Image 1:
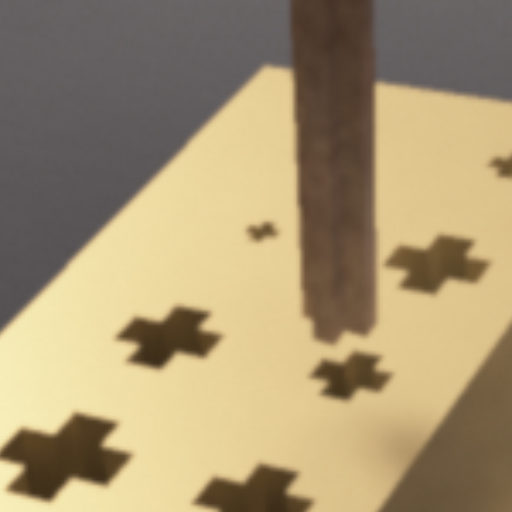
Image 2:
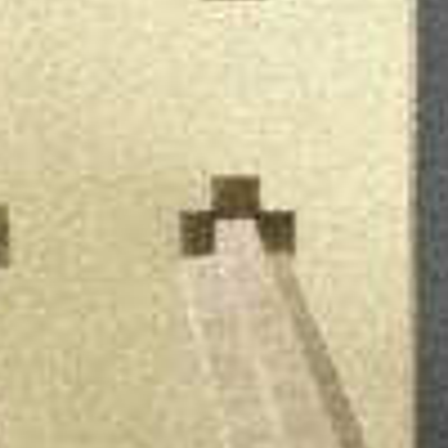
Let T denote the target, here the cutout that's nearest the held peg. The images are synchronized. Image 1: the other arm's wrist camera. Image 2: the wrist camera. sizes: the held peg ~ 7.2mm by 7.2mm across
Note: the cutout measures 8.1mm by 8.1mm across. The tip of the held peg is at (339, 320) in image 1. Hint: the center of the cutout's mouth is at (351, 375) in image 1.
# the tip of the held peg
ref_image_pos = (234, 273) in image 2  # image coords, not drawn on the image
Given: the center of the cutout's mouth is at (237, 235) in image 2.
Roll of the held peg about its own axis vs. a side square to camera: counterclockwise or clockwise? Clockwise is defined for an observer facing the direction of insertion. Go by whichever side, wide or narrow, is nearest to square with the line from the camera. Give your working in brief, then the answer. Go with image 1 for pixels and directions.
Across its leading end, its midline runs from (307, 309) to (372, 330)
Square to the camera, that would run from (303, 321) to (375, 319)
So it's rolled about 27° clockwise
Final answer: clockwise
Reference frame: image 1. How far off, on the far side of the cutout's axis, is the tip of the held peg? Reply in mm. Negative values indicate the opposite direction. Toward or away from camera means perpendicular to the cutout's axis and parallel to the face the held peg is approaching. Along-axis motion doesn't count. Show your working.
Leading end at (339, 320), cutout at (351, 375)
Gap along the axis ≈ 7.7 mm
Pushed straight in, it lands at (346, 382)
Its miss has a component of 6.3 px to the near side
Scale that way ≈ 5.74 px/mm
Offset = 6.3 / 5.74 = 1.1 mm
Final answer: -1.1
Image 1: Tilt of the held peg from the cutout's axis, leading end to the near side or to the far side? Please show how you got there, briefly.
If it were straight, the held peg would be seen about 56° from end-on
It's seen about 46° from end-on
Its rear end leans 56 - 46 = 10° to the near side, so its leading end points to the far side
Final answer: far side
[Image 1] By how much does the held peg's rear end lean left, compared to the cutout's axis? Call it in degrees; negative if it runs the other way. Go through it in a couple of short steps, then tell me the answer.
Leading end at (339, 320)
30 mm back along its center line: (333, 83)
If it were straight, that would be at (308, 55)
The difference has a component of 21.6 px right
At about 10.87 px/mm, that's 21.6 / 10.87 = 2.0 mm
Its rear end leans asin(2.0 / 30) = 4° that way, so its leading end points left
Final answer: -4
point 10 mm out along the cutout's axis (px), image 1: (341, 294)
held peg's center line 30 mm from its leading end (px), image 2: (287, 431)
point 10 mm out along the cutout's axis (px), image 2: (231, 261)
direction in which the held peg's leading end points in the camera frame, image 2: [-0.14, -0.44, 0.89]
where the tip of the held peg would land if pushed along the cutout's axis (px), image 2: (239, 252)
